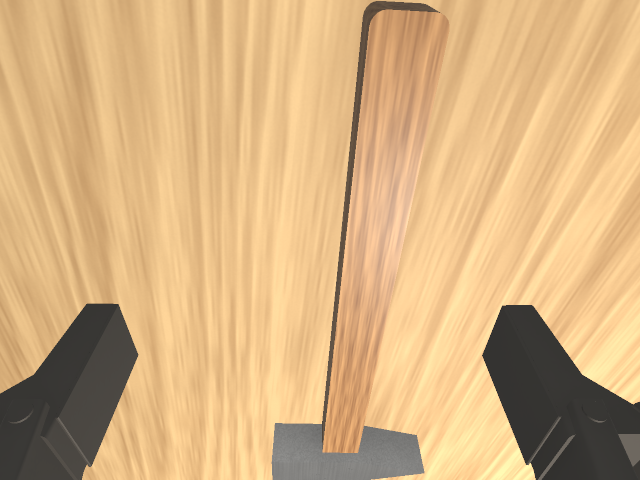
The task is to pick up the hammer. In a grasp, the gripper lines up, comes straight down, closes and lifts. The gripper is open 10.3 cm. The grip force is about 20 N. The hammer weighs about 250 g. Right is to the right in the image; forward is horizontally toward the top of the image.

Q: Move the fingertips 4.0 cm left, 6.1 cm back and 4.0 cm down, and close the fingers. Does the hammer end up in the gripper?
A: No.
